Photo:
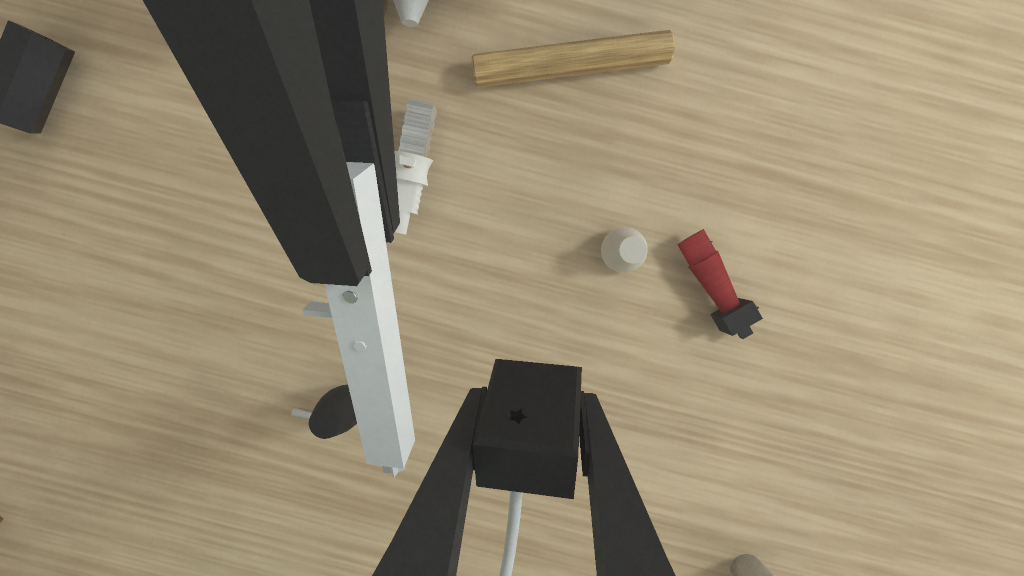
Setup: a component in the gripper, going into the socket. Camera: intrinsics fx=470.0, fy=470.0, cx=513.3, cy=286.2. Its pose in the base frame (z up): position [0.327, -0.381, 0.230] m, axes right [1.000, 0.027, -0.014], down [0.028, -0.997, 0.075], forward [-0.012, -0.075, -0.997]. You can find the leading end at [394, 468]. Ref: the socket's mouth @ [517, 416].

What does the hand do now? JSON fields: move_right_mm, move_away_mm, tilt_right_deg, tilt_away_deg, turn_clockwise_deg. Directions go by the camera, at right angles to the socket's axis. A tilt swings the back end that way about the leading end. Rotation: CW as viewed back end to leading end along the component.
{"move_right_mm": 25.9, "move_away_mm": 9.6, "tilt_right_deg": -1, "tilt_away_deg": -2, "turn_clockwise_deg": 0}
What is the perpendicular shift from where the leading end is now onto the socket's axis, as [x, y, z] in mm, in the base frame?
[23.4, 7.7, -12.6]
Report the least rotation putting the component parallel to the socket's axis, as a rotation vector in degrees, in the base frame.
[2, 0, 1]
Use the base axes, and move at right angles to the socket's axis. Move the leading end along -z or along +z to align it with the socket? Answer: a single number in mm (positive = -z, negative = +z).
13
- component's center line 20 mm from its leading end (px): [380, 392]
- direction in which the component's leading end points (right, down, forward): [-0.01, 0.85, 0.52]
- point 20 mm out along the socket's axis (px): [516, 347]
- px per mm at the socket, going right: 4.5
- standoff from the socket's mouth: 2 mm
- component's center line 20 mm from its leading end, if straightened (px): [377, 395]
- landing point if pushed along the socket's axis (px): [396, 473]
